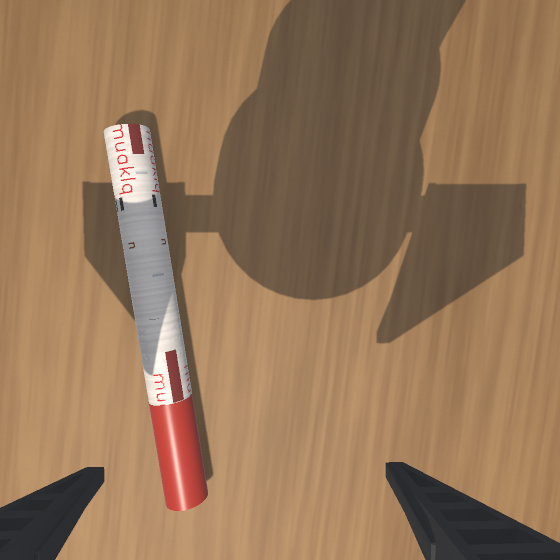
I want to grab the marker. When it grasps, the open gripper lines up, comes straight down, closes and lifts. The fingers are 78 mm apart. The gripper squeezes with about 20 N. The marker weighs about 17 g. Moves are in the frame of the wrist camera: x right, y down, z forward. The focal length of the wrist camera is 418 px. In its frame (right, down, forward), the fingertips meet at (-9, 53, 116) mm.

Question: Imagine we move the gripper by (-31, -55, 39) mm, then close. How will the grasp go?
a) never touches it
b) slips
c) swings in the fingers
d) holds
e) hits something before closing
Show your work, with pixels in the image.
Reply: Open fingertips: (66, 276) and (277, 275)
Their height above the table: 8 mm
Way in: clear.
The fingers overlap it by 8 mm from their tips.
Width at the pads: 15 mm
Once gripped, the pads press on it about 5° from head-on.
Weight: about 17 g
Center of mass: (158, 320), 17 mm horizontally from the middle of where it's gripped
The pads can hold that.
Answer: d

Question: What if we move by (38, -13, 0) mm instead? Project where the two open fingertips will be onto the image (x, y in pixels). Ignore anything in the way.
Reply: (241, 428) and (519, 424)
